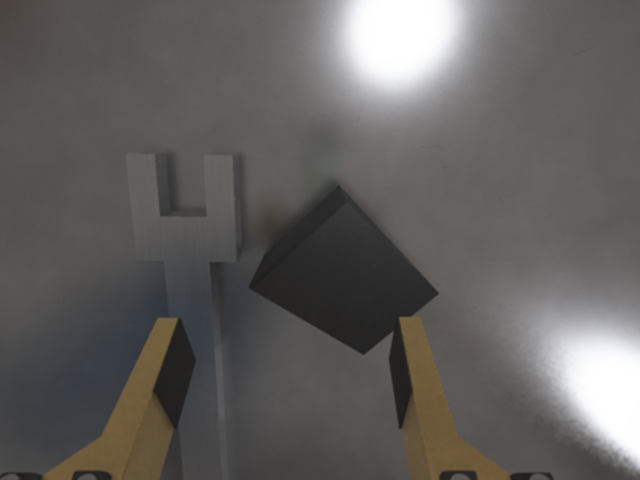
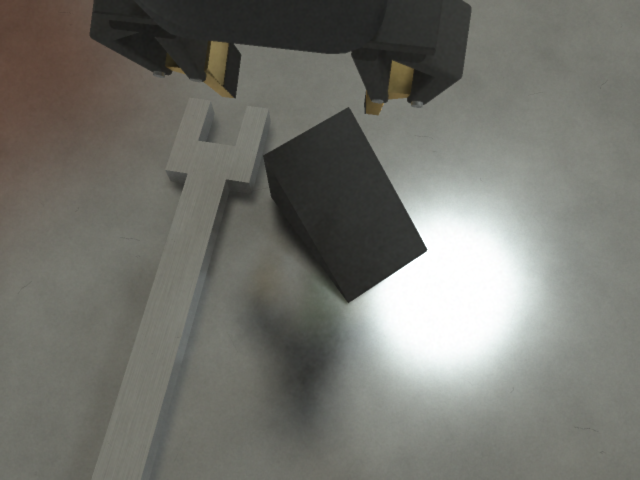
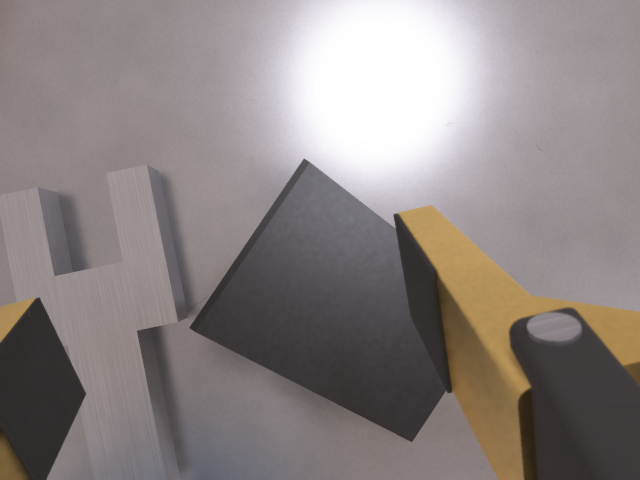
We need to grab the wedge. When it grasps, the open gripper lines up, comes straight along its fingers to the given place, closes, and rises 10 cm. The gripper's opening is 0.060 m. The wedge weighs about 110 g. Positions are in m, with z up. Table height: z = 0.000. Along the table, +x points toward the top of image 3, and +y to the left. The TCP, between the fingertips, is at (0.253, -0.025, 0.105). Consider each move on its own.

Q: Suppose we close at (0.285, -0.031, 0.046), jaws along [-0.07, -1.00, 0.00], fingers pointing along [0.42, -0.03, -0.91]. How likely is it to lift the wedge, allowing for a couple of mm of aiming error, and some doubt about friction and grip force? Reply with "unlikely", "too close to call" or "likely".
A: unlikely

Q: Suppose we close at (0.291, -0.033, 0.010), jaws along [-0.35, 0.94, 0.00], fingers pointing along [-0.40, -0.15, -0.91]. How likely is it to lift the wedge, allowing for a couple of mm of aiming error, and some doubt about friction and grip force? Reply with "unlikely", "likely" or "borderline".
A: unlikely

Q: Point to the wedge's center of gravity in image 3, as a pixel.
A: (332, 293)

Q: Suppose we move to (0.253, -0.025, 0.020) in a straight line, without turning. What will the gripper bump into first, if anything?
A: The wedge

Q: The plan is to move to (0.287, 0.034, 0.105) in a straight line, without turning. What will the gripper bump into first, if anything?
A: Nothing
